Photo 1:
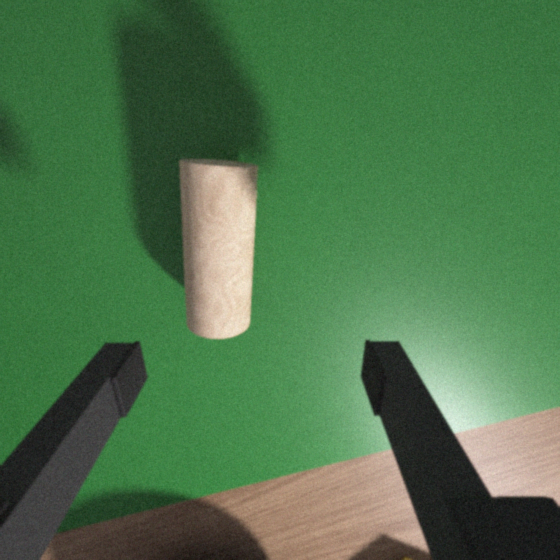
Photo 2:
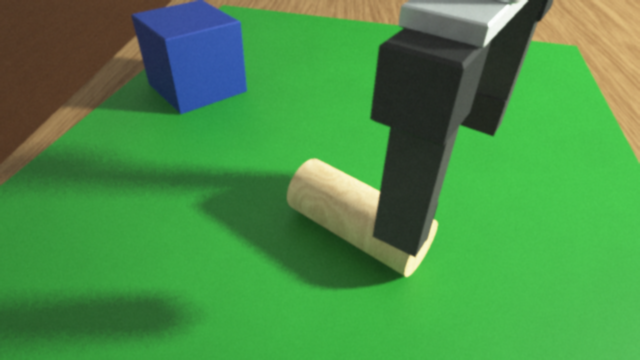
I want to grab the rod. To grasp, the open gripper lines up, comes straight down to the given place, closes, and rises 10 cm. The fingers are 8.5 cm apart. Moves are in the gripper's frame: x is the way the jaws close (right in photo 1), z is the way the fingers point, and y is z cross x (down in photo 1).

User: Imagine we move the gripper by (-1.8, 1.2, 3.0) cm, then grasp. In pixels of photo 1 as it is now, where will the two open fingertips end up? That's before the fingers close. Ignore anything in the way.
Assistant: (134, 339) and (307, 338)

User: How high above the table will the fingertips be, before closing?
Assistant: 1.8 cm

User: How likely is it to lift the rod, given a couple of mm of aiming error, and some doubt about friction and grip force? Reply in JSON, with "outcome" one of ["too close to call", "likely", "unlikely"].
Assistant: {"outcome": "unlikely"}

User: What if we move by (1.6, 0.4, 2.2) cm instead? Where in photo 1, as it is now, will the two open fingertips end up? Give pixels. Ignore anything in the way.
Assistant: (199, 335) and (384, 334)

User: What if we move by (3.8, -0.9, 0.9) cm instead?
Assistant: (242, 326) and (451, 325)

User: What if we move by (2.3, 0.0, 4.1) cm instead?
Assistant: (221, 307) and (387, 306)

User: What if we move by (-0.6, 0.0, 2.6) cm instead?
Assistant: (152, 324) and (335, 323)

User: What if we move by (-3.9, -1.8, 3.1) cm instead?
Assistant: (79, 283) and (265, 282)

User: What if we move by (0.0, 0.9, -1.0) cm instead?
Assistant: (138, 395) and (366, 393)
